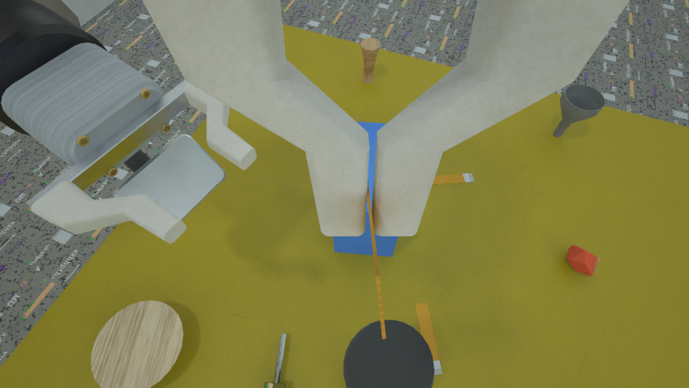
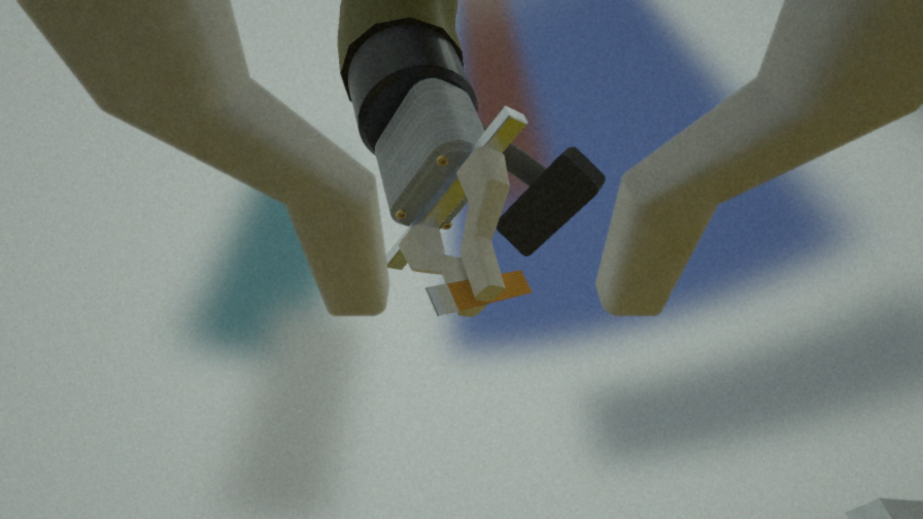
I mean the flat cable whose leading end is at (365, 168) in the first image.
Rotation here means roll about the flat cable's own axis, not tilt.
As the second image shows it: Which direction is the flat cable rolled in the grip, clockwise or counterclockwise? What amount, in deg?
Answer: Clockwise, 7°

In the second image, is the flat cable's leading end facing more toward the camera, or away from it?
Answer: Toward

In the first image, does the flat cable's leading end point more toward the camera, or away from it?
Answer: Away
